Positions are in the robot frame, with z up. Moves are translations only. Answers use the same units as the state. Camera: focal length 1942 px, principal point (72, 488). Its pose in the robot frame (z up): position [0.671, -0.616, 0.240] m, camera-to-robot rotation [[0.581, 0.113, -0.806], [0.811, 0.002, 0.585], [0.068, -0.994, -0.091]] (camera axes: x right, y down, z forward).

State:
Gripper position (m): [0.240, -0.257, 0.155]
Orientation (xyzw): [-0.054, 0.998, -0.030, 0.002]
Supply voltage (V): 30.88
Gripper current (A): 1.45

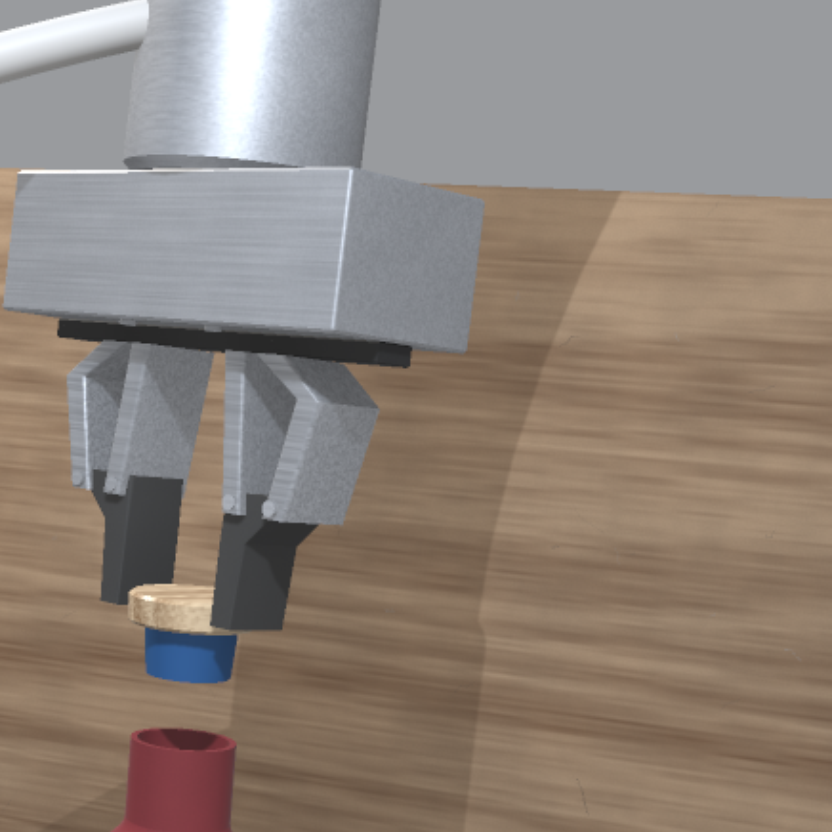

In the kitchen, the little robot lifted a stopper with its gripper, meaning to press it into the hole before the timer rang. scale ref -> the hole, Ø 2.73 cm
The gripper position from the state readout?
[0.240, -0.257, 0.155]

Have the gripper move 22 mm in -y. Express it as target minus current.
[0.000, -0.022, 0.000]

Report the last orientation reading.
[-0.054, 0.998, -0.030, 0.002]
